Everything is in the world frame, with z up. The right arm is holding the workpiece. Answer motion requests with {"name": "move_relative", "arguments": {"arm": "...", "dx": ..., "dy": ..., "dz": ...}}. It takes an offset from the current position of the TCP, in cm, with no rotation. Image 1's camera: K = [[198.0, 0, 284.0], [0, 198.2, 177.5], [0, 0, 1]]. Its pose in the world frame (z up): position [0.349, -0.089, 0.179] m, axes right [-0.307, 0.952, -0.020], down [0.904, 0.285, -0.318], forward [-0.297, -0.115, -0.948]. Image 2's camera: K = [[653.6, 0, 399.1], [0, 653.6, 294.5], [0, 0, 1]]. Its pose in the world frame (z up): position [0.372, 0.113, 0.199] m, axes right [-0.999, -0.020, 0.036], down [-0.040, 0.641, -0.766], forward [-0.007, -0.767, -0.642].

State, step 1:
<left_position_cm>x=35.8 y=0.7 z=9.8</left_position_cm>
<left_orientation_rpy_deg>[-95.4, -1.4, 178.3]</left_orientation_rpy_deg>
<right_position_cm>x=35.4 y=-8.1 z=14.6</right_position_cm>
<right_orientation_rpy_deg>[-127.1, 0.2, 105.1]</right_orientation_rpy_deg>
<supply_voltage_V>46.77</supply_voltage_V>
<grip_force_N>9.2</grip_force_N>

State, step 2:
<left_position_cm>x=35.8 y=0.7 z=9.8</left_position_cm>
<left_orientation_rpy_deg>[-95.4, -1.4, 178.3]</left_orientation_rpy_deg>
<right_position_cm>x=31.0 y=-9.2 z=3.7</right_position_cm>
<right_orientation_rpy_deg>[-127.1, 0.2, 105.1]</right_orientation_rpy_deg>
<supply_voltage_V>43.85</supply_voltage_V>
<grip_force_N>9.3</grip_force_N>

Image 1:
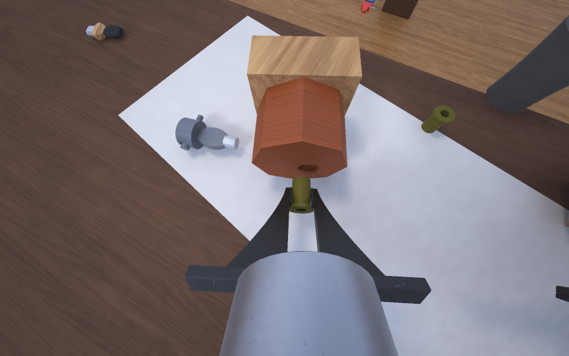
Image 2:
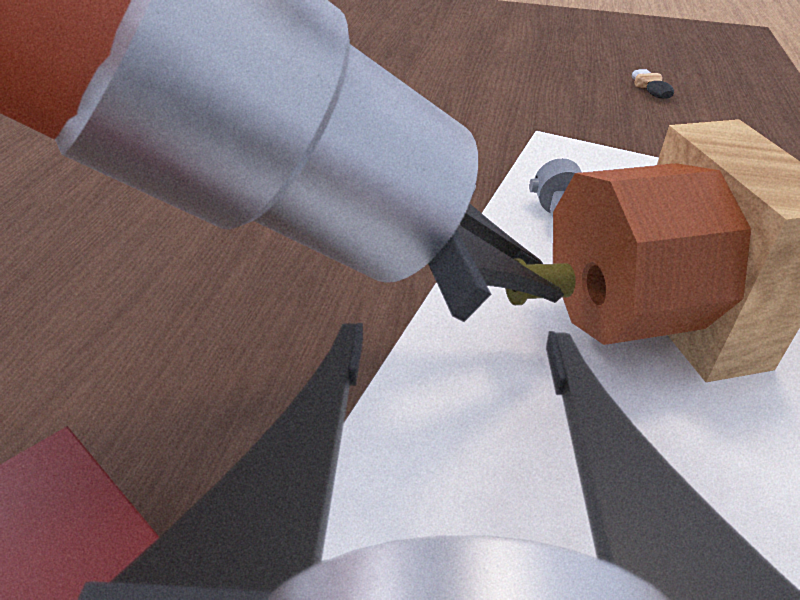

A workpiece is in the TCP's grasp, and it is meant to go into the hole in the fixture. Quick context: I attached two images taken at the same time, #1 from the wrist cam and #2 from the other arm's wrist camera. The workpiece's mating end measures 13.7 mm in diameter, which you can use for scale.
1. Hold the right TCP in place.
{"name": "move_relative", "arguments": {"arm": "right", "dx": 0.0, "dy": 0.0, "dz": 0.0}}
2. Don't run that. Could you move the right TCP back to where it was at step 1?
{"name": "move_relative", "arguments": {"arm": "right", "dx": 4.4, "dy": 1.1, "dz": 10.9}}
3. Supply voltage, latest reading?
43.85 V
